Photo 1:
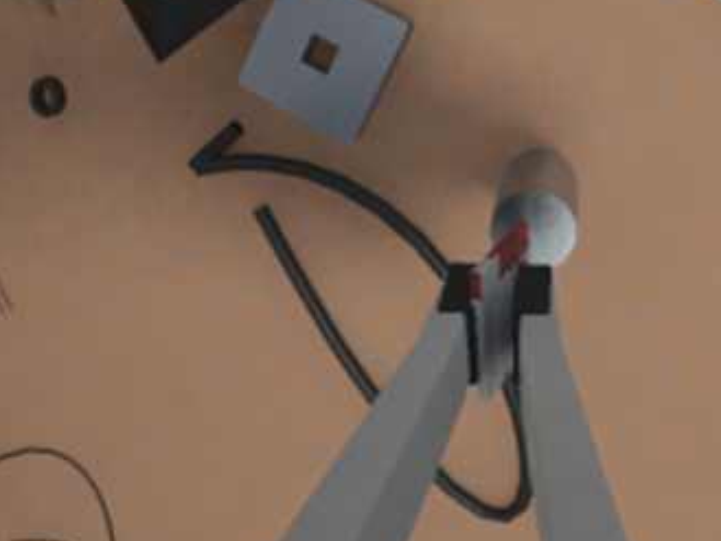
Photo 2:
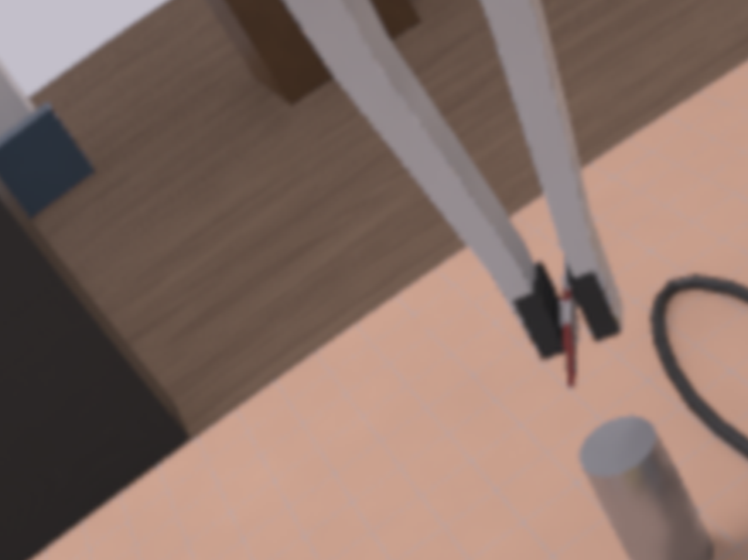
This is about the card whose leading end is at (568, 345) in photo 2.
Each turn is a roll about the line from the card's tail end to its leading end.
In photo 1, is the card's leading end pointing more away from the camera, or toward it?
Toward

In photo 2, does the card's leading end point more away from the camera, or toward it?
Toward

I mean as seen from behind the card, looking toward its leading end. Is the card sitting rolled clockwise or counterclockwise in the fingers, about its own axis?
Counterclockwise

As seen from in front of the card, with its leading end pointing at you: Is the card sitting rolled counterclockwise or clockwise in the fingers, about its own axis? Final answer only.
Clockwise

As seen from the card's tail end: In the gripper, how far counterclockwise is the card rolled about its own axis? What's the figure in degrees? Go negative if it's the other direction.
19
